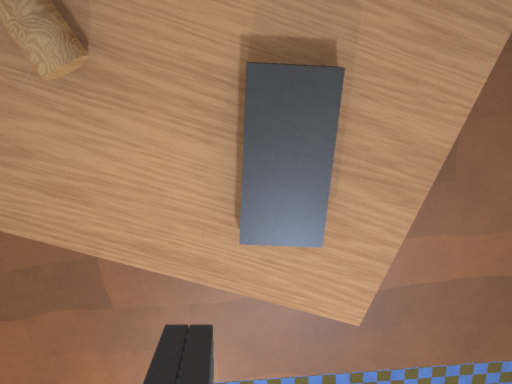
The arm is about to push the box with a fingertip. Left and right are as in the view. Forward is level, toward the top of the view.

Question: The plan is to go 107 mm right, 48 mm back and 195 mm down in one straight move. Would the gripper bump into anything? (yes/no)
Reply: no
